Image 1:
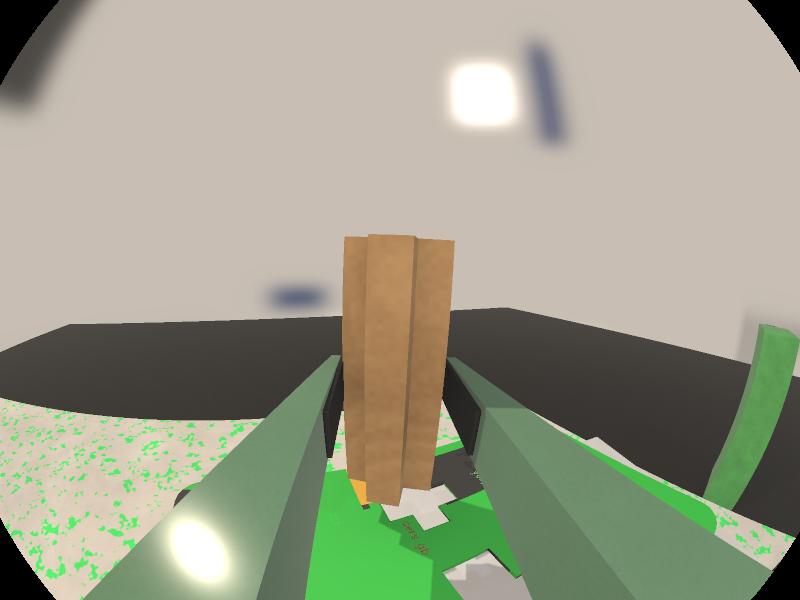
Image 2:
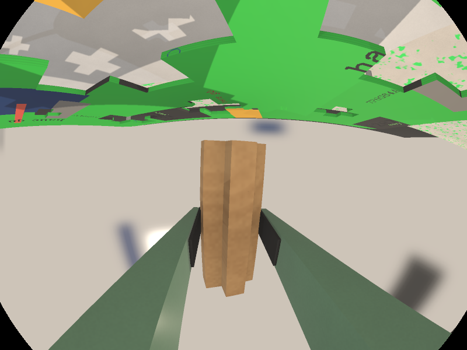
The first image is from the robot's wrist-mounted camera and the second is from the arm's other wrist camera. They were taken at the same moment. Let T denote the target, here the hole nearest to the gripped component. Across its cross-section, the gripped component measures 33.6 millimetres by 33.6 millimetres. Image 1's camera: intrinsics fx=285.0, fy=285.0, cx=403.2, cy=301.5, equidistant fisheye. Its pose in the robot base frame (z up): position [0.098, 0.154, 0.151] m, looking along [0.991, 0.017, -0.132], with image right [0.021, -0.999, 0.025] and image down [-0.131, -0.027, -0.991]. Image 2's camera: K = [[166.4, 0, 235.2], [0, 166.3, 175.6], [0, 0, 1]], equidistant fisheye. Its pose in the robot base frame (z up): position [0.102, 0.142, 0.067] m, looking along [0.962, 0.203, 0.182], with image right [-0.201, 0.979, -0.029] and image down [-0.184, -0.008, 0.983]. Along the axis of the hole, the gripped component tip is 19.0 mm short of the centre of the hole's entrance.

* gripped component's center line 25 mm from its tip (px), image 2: (231, 187)

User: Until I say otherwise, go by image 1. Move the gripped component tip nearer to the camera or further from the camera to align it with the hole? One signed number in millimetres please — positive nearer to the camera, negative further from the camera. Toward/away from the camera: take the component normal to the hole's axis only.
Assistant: -3.6

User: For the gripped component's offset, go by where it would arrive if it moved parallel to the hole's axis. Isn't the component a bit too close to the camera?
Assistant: Yes
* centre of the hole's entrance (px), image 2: (210, 108)
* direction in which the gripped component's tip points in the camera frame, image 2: [0.05, -0.99, -0.15]
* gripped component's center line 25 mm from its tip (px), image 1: (392, 429)

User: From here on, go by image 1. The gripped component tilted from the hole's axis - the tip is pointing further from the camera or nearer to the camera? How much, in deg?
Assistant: 1.3° further
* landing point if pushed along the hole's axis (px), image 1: (390, 504)
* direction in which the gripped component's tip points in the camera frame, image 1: [-0.05, 0.99, 0.15]
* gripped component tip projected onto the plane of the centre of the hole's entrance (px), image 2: (234, 108)
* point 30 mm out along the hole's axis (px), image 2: (208, 161)
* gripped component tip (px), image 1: (390, 475)

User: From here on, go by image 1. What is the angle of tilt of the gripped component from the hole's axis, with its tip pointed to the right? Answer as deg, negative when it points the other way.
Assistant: -1.4

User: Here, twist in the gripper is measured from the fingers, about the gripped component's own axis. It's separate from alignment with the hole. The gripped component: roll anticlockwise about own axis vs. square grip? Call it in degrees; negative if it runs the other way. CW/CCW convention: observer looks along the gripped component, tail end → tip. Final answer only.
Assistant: -13.7
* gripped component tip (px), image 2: (233, 142)
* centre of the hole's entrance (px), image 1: (419, 500)

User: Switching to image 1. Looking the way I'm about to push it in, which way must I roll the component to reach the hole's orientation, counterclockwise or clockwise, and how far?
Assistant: Counterclockwise, 32.8°.

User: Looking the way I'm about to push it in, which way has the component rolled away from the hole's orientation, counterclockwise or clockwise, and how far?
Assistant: Clockwise, 32.8°.
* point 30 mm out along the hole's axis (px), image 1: (423, 452)
